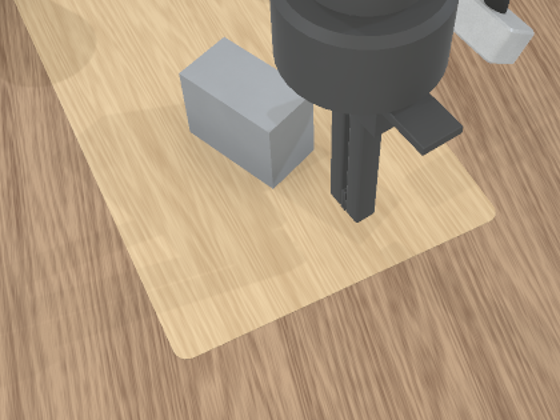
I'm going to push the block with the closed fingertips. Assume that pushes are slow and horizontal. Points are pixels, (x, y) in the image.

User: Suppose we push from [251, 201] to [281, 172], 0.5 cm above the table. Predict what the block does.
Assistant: It slides, and turns counterclockwise by about 20° (seen from above).
